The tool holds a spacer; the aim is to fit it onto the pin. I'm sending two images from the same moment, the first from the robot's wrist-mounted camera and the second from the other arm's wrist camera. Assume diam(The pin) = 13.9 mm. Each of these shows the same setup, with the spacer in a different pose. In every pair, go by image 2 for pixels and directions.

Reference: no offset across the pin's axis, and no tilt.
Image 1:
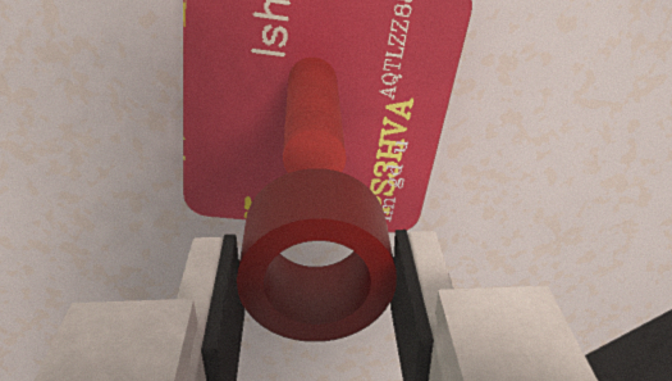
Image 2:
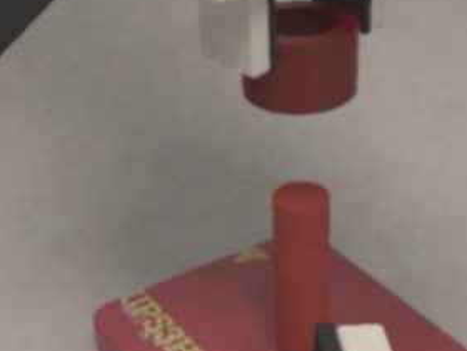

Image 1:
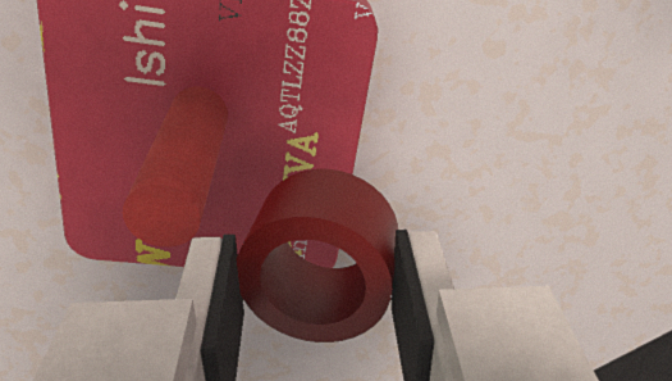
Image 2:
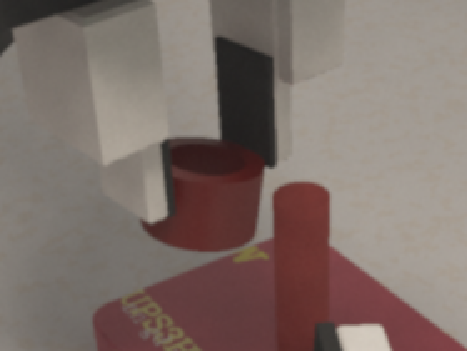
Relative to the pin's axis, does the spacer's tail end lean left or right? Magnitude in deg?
Right, 9.4°
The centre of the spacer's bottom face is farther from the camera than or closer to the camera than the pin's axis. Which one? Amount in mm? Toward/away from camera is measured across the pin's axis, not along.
Closer, 19.7 mm

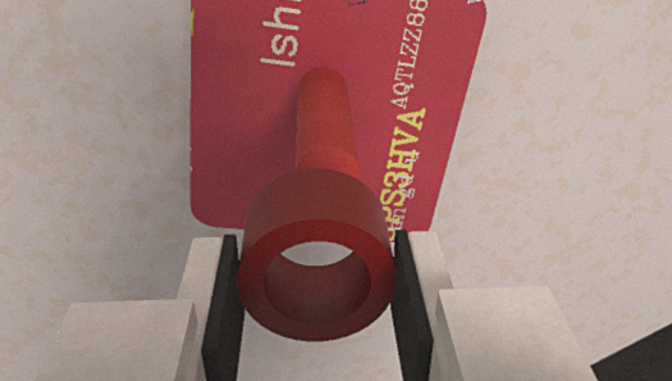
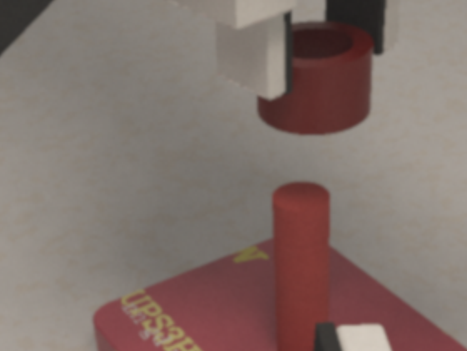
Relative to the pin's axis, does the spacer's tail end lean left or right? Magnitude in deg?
0.0°
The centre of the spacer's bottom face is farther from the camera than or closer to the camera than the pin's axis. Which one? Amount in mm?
Farther, 0.8 mm
